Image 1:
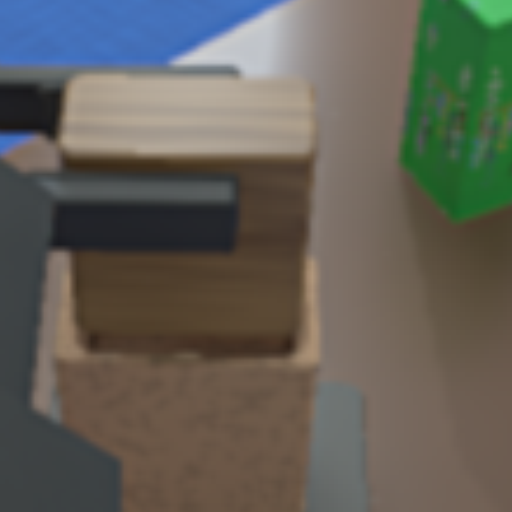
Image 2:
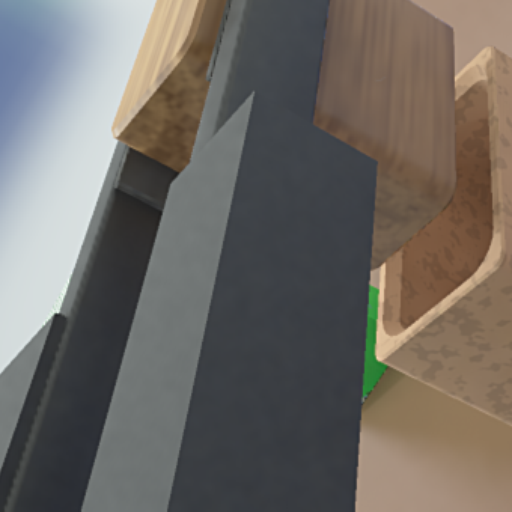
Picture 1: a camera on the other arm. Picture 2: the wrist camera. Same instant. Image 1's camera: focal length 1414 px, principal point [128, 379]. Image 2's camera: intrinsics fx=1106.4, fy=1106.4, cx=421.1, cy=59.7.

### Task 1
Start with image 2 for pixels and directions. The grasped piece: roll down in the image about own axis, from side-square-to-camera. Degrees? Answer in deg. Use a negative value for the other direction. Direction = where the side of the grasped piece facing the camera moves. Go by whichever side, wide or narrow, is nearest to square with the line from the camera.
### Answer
36
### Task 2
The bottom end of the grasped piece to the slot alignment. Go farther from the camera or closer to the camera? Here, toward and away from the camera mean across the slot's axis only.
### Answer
Farther
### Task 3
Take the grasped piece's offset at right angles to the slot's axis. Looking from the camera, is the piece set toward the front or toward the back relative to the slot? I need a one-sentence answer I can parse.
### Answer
It is set toward the front.
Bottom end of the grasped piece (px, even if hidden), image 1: [188, 296]
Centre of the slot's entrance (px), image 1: [188, 307]
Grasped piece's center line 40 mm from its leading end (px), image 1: [187, 126]
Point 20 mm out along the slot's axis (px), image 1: [187, 231]
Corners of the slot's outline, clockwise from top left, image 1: [83, 263], [298, 268], [299, 353], [72, 346]
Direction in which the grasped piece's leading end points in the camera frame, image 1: [0.03, 0.66, 0.75]
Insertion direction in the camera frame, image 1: [0.03, 0.66, 0.75]
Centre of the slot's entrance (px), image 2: [436, 191]
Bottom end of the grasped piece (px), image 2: [414, 143]
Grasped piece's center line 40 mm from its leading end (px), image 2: [191, 11]
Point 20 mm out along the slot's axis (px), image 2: [334, 132]
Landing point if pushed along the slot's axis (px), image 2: [459, 169]
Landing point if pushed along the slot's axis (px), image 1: [188, 328]
